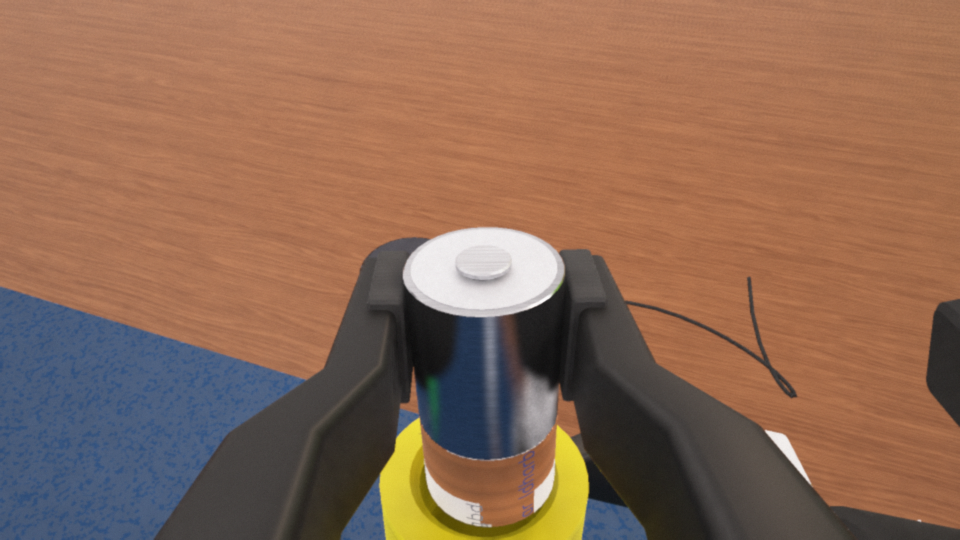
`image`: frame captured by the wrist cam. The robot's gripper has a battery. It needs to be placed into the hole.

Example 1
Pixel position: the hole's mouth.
(483, 473)
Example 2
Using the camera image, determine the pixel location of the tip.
(490, 471)
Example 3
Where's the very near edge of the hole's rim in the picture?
(482, 530)
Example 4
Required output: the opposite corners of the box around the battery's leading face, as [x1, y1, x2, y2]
[426, 423, 554, 527]
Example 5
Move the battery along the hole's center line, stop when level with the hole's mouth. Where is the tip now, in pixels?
(489, 481)
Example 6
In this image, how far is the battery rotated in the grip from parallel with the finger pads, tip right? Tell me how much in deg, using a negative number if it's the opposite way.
2
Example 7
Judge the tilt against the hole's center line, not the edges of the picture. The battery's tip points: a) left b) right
b
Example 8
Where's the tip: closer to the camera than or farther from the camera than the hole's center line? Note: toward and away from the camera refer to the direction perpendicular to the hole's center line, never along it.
closer
